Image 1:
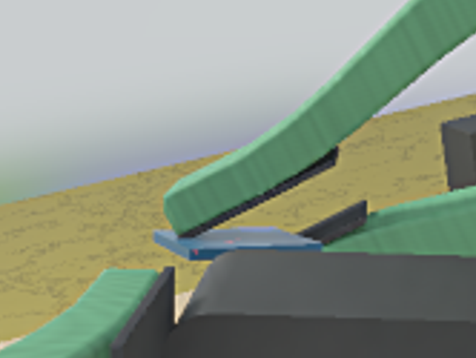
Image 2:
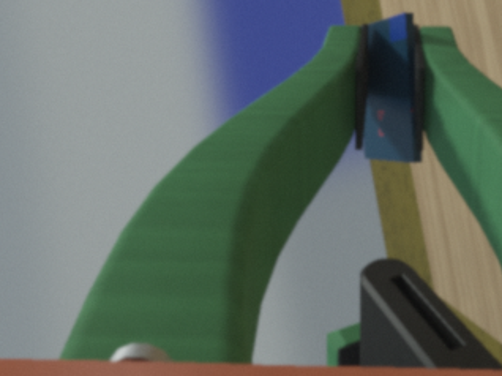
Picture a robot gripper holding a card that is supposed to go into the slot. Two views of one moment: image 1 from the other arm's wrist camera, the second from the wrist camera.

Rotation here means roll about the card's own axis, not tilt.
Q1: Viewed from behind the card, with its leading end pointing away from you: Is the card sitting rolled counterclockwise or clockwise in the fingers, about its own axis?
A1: counterclockwise
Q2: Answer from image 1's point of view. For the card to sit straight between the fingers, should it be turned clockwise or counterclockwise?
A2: counterclockwise
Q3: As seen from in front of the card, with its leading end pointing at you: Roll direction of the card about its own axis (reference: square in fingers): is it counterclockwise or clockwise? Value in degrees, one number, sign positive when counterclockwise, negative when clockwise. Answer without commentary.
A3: -28
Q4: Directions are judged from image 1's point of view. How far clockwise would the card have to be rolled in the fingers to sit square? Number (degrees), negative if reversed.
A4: -28
